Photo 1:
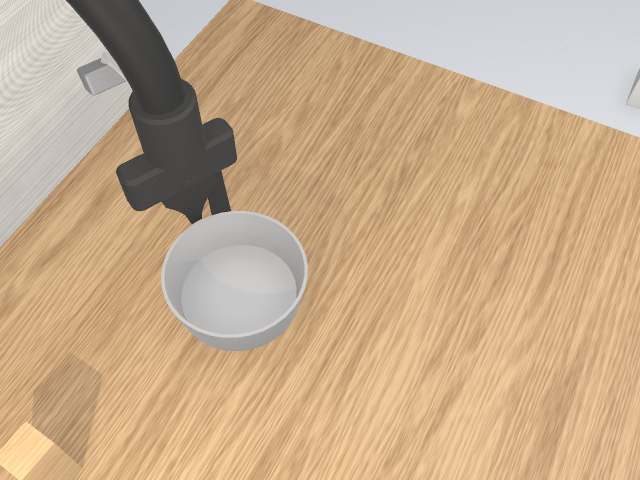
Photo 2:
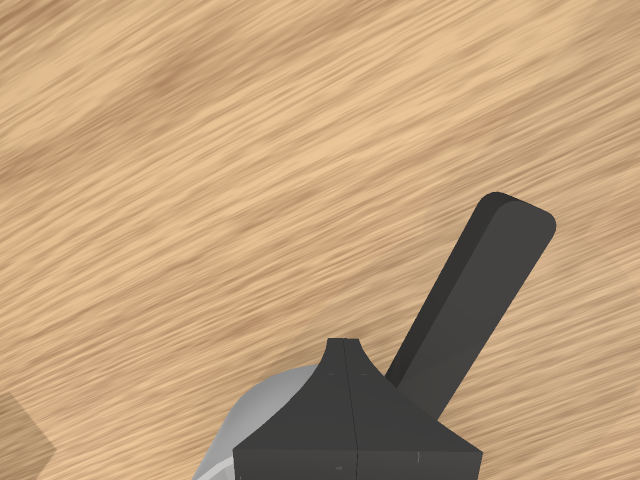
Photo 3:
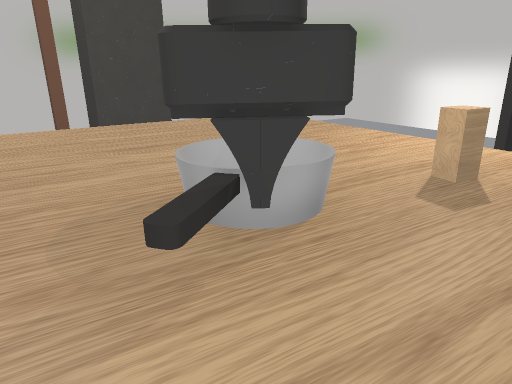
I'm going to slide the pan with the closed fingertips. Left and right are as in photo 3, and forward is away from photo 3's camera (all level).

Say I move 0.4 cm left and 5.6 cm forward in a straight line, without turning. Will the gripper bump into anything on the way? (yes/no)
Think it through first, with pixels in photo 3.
Path of the gripper's tip: (259, 205) to (255, 183)
Height above the table: 3.3 cm to 3.3 cm
After 1.2 cm, a finger hits the pan at (260, 169).
Answer: yes
